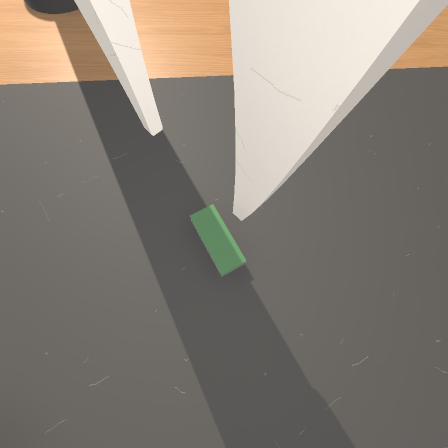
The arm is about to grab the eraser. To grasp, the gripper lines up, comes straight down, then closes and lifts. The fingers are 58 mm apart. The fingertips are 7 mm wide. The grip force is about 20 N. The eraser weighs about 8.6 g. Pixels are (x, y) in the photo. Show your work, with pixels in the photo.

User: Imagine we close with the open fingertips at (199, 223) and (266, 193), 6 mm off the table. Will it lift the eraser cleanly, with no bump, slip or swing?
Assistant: Way in: a finger hits the eraser at (196, 226).
Answer: No.
